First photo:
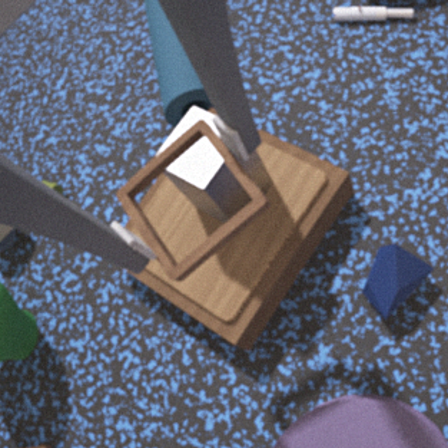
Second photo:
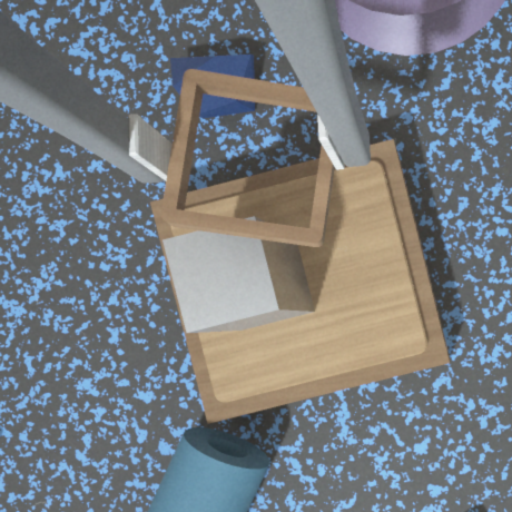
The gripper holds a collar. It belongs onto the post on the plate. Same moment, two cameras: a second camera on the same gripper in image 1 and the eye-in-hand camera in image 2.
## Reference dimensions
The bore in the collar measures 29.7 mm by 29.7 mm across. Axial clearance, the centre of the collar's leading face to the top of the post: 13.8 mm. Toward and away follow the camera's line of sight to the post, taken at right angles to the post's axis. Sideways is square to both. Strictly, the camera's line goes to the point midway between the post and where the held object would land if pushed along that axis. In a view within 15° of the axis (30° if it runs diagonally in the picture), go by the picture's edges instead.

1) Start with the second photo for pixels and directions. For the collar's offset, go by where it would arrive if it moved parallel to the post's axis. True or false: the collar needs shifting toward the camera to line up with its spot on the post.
False
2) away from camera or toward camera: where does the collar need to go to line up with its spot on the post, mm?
away from camera, 3 mm
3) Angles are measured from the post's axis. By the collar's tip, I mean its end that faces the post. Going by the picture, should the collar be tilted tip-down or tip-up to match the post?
tip-up
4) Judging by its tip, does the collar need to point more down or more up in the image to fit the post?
up
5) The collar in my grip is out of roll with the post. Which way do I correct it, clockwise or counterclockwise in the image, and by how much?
Counterclockwise, by 21°.
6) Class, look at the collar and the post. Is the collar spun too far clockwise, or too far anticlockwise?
clockwise
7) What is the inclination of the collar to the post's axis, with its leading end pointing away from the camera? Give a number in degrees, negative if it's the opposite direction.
+4
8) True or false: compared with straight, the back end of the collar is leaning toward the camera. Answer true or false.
true
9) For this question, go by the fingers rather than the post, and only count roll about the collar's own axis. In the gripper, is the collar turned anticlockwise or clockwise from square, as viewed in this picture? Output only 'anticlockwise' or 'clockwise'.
clockwise
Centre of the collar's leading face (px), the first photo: (193,200)
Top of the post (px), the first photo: (197,145)
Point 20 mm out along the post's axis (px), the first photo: (175,115)
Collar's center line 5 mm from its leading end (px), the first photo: (186,196)
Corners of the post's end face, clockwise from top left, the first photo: (193,106), (246,130), (203,188), (152,161)
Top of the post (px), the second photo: (220,274)
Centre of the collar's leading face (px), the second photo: (257,163)
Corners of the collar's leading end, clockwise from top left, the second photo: (191,78), (343,103), (323,248), (167,226)
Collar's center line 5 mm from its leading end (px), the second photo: (253,156)
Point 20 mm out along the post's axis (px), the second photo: (187,268)
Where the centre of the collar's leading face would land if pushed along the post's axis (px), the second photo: (274,177)
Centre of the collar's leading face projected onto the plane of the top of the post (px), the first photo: (209,217)
